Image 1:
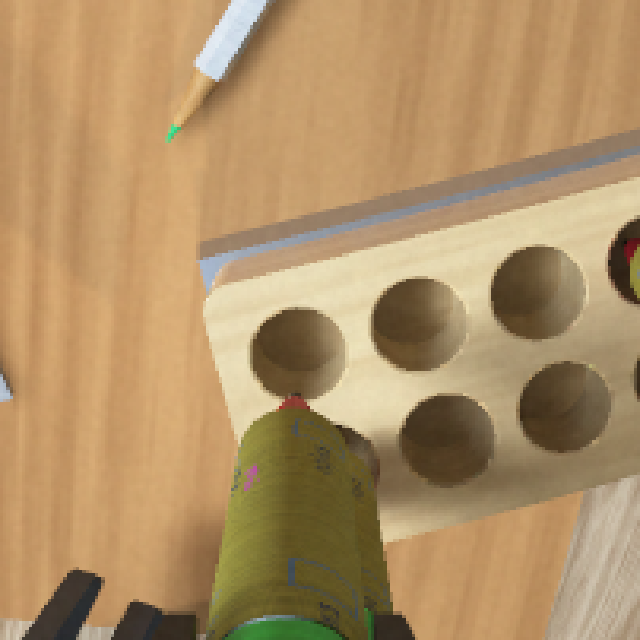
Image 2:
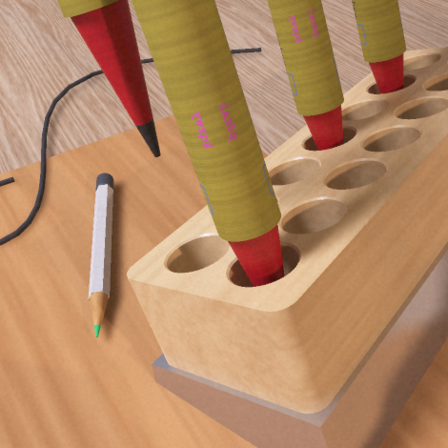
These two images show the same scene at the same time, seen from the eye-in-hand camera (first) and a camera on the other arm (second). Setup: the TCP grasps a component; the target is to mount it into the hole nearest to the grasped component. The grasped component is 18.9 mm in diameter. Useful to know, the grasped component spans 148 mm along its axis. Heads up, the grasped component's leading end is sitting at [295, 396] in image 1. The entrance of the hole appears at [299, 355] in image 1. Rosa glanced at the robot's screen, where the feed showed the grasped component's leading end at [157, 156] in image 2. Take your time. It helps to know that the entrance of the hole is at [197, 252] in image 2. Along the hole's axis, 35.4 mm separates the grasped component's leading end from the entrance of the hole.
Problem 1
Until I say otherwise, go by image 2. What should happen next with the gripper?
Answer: It's lined up and straight, so guide it straight in.
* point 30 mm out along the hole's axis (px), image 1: [298, 387]
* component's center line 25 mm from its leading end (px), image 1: [294, 429]
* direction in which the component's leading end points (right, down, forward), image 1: [0.00, 0.00, 1.00]
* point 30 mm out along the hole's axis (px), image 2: [165, 170]
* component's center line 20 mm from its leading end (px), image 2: [132, 92]
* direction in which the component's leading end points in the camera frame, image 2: [0.29, 0.84, 0.46]
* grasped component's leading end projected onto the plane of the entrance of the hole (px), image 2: [196, 253]
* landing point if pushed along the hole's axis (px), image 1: [296, 358]
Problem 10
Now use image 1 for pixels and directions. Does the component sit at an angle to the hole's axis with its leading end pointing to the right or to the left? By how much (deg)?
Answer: 0°
